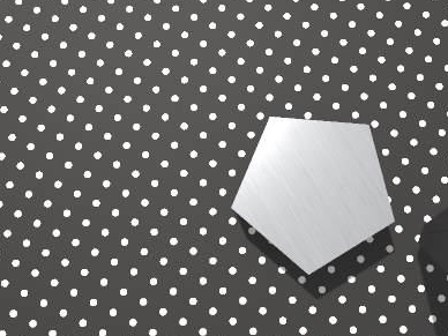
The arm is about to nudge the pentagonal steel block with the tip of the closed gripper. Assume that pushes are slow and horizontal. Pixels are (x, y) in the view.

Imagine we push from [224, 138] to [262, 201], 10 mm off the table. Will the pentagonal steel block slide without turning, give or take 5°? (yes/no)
no
